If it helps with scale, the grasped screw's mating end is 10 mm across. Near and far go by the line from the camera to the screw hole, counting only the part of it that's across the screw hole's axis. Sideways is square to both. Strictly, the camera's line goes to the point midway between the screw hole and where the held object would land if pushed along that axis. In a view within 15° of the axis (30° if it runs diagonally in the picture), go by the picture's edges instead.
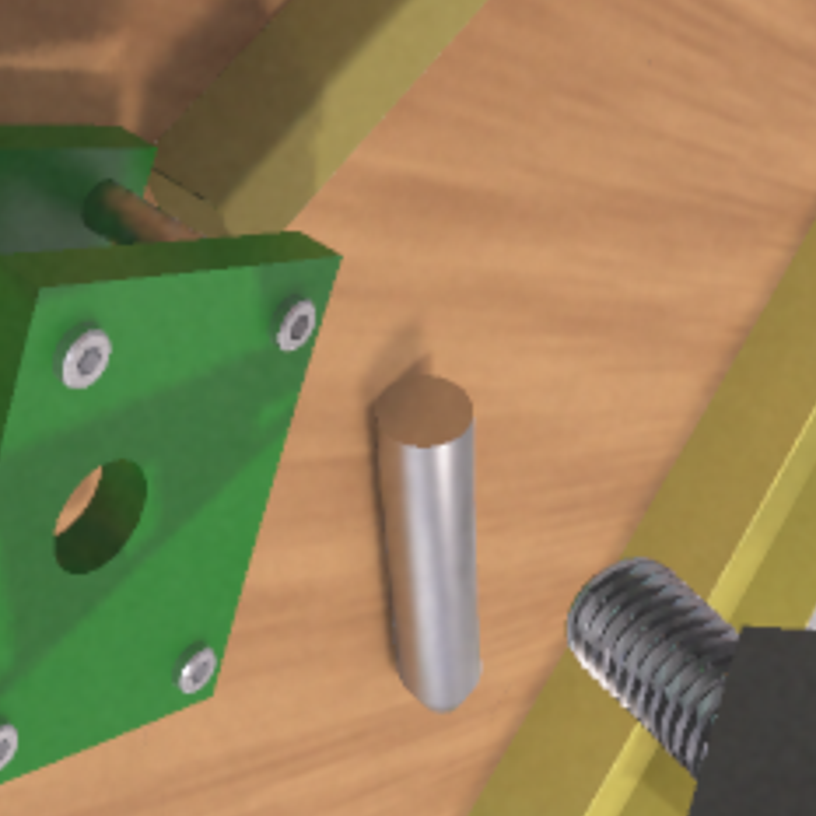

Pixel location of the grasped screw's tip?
(620,610)
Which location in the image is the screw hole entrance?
(101,517)
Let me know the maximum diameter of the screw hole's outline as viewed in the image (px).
129
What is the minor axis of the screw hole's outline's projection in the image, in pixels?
72
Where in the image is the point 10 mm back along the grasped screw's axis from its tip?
(693,681)
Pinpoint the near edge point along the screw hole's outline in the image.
(68,499)
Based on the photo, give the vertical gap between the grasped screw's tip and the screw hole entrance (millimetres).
36.7
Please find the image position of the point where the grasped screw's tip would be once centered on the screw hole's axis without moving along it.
(487,771)
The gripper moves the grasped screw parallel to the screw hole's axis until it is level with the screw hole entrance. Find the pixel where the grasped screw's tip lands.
(245,392)
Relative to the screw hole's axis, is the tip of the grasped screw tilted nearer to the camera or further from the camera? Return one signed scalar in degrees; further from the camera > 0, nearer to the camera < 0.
28
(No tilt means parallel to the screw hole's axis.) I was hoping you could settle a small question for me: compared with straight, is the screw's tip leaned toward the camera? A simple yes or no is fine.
No
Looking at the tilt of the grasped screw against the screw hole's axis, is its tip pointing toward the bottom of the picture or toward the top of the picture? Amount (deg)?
14° up
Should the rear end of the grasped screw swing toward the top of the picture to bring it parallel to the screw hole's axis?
Yes
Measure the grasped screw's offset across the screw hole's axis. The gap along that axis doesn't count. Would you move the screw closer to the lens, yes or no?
Yes
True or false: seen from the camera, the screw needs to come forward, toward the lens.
True
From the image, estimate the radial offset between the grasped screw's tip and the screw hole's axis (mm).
17.4
